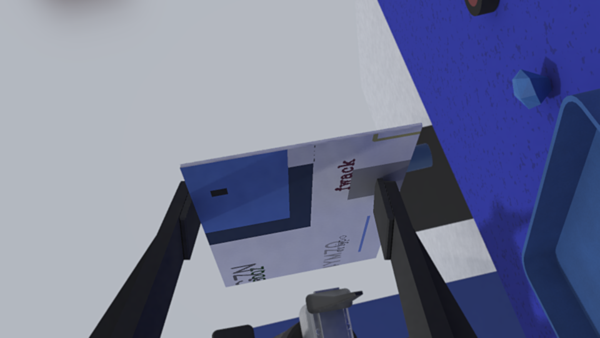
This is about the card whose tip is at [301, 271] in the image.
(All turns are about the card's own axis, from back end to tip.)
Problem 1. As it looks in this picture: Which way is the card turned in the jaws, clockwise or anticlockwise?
anticlockwise
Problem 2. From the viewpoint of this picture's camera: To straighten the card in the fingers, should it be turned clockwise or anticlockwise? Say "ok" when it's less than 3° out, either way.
clockwise
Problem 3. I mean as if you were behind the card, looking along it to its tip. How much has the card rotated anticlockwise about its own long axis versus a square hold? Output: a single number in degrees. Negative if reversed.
11.4
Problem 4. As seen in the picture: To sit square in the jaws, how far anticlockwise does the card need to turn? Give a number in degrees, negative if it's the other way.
-11.4
